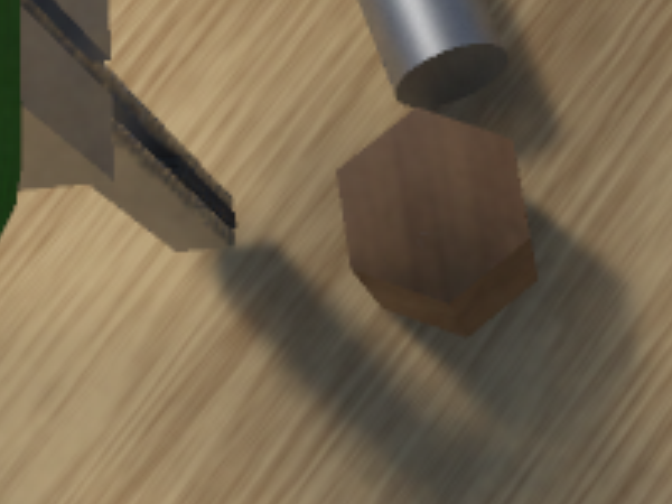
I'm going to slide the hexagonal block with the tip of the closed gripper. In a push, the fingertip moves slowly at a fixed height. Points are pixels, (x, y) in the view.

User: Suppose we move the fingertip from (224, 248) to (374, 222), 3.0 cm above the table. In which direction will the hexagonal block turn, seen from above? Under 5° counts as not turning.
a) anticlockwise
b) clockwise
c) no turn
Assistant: c
